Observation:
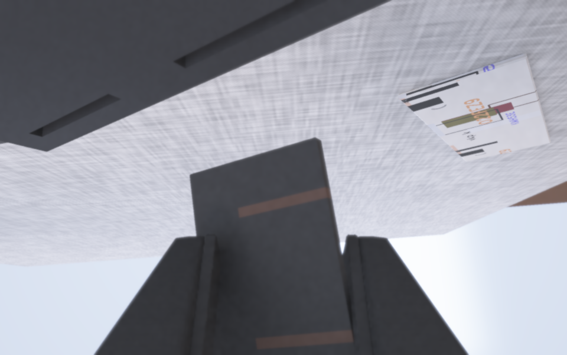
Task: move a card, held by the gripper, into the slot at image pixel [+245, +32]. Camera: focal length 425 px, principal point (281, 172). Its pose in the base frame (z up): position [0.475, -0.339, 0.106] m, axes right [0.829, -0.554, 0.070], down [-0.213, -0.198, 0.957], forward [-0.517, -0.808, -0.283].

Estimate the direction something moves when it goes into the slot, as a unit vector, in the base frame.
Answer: [0.00, 0.00, -1.00]
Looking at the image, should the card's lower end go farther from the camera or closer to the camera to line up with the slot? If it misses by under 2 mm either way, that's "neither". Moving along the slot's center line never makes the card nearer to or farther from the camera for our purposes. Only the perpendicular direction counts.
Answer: Closer
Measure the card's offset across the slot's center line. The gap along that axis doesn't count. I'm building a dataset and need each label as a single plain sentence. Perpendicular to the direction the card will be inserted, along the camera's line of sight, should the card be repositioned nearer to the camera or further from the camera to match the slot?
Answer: It should be repositioned nearer to the camera.
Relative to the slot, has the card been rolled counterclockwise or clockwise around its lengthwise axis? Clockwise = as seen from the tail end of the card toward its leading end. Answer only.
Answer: Clockwise
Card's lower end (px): (251, 157)
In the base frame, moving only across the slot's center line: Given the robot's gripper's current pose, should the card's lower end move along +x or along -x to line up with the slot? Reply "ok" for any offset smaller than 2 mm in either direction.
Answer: +x
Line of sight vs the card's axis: 75°
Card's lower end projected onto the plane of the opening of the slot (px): (248, 96)
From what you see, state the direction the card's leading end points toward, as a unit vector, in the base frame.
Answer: [-0.04, 0.10, -0.99]
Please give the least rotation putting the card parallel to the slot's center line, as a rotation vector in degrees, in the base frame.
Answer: [-6, -2, 0]
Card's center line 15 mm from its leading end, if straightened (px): (256, 250)
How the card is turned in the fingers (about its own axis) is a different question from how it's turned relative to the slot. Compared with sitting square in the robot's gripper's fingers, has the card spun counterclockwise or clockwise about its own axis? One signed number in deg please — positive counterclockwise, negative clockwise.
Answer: +27
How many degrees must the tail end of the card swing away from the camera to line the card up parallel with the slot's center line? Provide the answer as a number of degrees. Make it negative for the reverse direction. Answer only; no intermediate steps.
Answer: -3
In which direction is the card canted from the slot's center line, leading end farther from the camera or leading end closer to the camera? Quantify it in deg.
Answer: 3° closer
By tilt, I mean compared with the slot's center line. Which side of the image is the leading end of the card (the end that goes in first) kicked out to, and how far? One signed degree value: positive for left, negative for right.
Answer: 5°
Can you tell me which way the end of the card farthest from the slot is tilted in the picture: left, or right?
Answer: Right
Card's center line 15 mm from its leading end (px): (264, 249)
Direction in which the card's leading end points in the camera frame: [-0.16, -0.96, 0.22]
